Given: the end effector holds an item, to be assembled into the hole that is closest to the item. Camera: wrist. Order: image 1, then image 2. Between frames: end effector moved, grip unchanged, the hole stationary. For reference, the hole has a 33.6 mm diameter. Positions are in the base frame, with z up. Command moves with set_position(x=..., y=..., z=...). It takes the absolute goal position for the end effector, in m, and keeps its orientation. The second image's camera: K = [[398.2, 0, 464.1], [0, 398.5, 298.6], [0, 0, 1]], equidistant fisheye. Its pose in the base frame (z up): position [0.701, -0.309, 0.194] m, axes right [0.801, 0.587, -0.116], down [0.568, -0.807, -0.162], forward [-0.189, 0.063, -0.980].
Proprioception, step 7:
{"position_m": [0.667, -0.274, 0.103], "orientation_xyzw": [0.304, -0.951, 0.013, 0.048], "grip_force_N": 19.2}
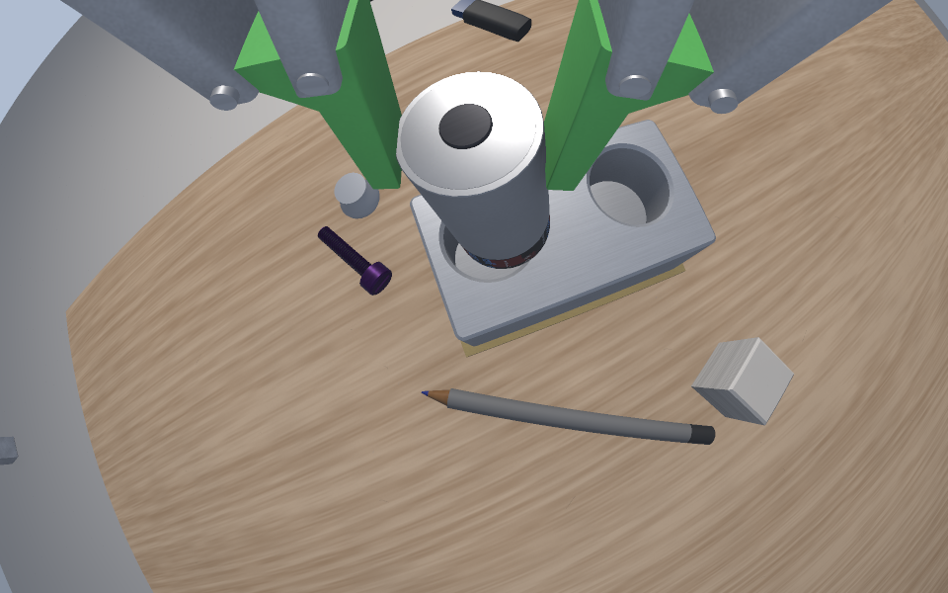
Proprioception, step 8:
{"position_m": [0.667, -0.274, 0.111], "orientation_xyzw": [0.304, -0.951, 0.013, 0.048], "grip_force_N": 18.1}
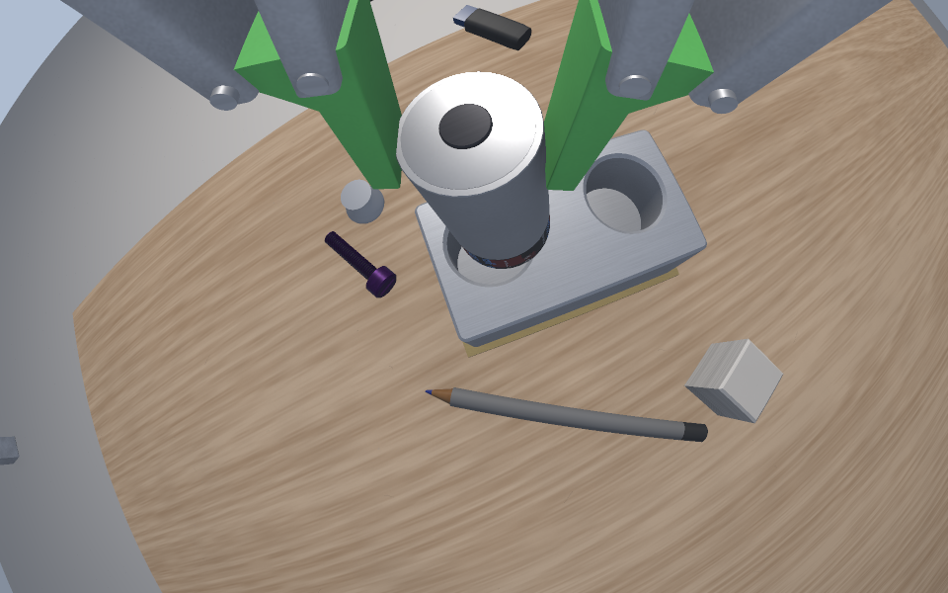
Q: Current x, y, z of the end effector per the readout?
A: [0.667, -0.274, 0.111]
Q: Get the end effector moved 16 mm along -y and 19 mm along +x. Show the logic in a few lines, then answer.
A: Now at [0.667, -0.274, 0.111]
Move by [0.019, -0.016, 0.000]
x: 0.667 + 0.019 = 0.686
y: -0.274 - 0.016 = -0.290
z: 0.111 + 0.000 = 0.111
Answer: set_position(x=0.686, y=-0.290, z=0.111)
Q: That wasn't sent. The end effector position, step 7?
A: [0.667, -0.274, 0.103]
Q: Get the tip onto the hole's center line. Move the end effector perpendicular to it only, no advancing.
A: set_position(x=0.663, y=-0.279, z=0.111)
